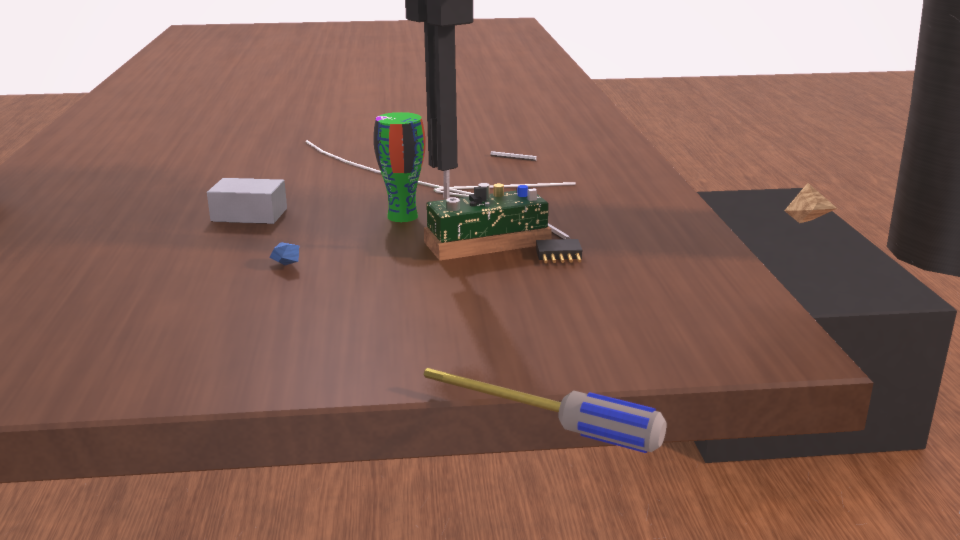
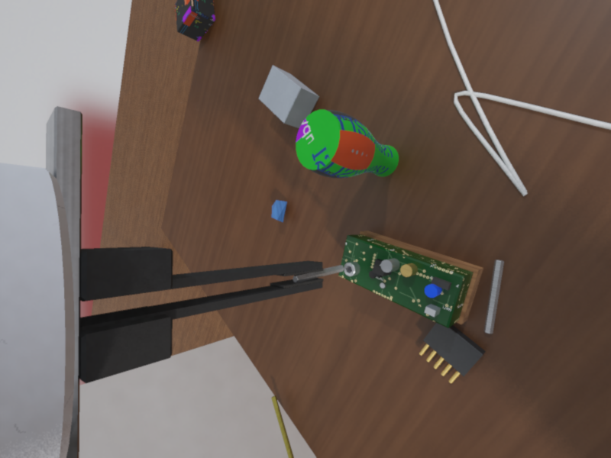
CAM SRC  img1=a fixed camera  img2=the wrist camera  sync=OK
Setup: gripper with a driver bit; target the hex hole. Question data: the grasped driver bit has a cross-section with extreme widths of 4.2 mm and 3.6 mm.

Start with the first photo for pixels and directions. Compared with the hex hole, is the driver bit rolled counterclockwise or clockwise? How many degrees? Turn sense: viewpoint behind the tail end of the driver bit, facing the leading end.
Hard to tell from this view: probably between 9 deg clockwise and 29 deg counterclockwise. I'd look again from closer, or from another side.

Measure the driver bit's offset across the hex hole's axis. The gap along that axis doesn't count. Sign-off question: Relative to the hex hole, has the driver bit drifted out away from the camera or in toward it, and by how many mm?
In toward the camera, 2 mm

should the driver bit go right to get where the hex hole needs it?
yes

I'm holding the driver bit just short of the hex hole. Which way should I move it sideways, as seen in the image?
Right.
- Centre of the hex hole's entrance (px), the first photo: (452, 199)
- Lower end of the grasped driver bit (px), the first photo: (446, 197)
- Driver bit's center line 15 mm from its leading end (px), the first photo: (446, 174)
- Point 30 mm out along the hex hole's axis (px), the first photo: (452, 152)
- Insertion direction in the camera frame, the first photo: [0.00, 0.91, 0.41]
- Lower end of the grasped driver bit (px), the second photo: (341, 268)
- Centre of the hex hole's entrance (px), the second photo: (348, 269)
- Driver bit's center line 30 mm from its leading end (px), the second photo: (307, 276)
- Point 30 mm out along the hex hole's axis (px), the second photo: (315, 275)
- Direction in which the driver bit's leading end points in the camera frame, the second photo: [0.70, -0.05, 0.72]
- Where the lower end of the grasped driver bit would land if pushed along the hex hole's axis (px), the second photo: (343, 267)
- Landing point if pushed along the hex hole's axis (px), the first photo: (446, 200)

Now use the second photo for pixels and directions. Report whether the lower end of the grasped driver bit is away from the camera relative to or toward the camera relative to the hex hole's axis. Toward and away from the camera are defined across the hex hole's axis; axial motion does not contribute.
Away

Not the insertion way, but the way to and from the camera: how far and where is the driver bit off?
4 mm too far from the camera

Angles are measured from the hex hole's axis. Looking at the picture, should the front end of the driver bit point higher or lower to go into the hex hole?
lower

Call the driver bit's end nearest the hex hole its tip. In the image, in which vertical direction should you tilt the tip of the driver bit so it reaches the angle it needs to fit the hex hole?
Down
